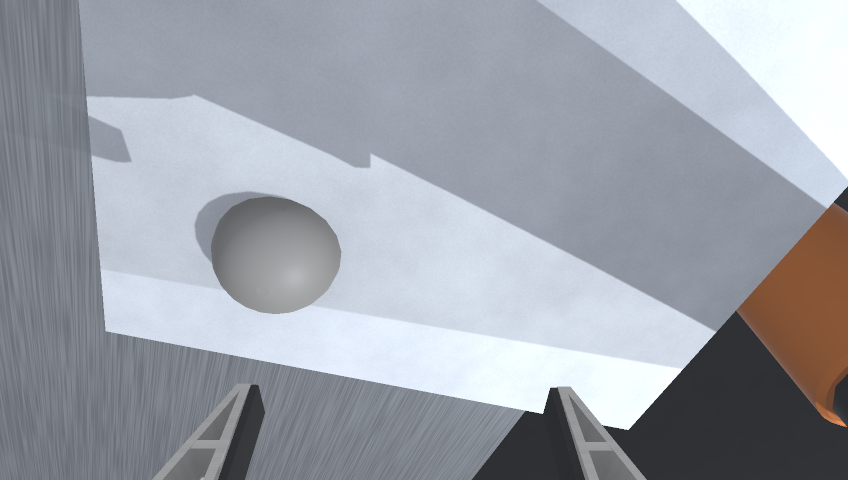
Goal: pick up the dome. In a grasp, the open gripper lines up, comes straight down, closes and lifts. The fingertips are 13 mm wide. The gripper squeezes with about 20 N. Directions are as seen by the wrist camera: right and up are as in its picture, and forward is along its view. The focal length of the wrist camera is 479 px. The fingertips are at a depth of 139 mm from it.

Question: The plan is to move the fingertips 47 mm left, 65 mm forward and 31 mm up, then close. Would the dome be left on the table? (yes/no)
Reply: yes
